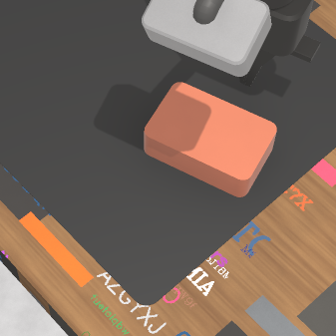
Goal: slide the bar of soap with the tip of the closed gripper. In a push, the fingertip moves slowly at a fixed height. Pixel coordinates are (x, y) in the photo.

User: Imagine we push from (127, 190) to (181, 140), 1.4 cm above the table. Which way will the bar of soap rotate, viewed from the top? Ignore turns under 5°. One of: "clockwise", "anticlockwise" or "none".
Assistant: clockwise
